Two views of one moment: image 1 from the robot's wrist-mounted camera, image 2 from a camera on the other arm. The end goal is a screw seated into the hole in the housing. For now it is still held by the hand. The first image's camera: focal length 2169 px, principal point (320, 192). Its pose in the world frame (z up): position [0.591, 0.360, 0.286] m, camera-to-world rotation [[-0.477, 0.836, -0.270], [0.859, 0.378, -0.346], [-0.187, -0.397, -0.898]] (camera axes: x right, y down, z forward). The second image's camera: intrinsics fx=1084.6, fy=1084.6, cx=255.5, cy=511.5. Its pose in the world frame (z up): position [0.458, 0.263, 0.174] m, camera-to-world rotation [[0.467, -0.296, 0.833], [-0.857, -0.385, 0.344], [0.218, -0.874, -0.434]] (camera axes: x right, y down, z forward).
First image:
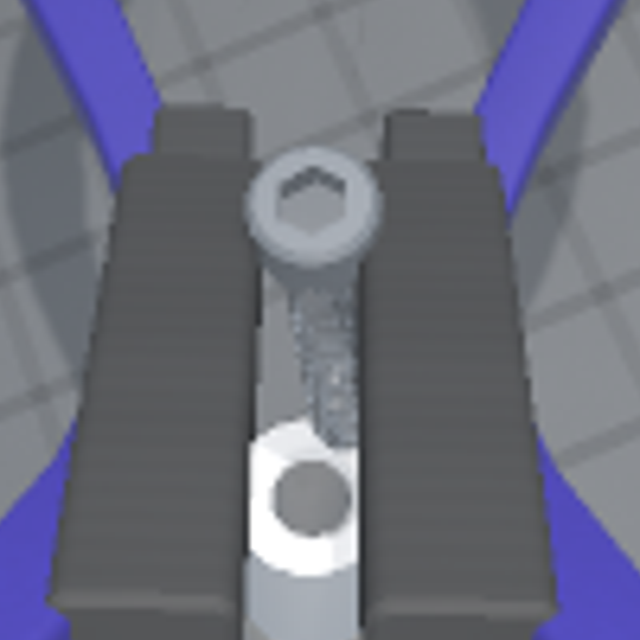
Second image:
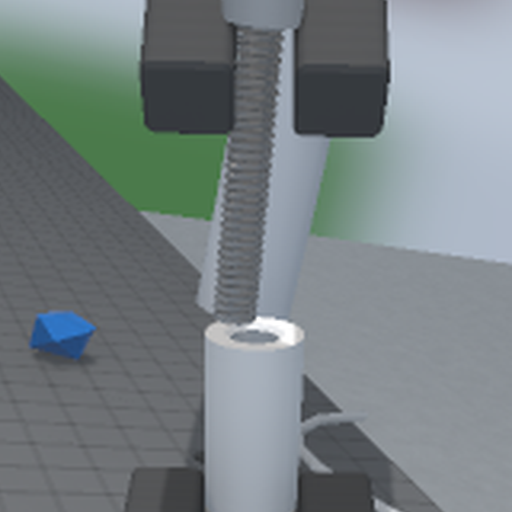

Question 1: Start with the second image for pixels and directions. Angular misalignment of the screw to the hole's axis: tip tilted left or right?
left

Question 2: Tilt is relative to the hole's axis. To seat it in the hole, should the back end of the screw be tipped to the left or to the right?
left

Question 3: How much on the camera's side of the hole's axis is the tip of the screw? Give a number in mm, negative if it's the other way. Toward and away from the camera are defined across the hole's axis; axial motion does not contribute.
4.5

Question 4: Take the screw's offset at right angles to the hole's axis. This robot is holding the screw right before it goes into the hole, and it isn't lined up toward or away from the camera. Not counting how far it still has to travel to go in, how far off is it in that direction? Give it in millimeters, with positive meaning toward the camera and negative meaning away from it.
+4.5 mm

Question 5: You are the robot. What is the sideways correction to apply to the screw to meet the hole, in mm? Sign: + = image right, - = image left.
+2.4 mm

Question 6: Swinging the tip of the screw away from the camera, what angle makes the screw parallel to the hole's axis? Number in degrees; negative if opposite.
-1.5
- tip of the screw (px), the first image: (345, 420)
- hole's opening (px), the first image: (311, 495)
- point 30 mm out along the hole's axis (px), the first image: (313, 337)
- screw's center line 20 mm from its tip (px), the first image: (328, 303)
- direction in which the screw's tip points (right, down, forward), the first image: [0.07, 0.46, 0.89]
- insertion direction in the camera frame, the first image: [-0.01, 0.44, 0.90]
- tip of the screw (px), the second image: (234, 318)
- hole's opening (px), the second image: (254, 333)
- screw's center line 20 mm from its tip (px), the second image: (251, 130)
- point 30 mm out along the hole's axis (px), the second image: (262, 52)
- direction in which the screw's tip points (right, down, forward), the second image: [-0.10, 0.86, 0.50]
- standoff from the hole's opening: 3.2 mm
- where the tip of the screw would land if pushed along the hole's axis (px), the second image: (233, 346)
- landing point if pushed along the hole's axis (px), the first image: (344, 435)
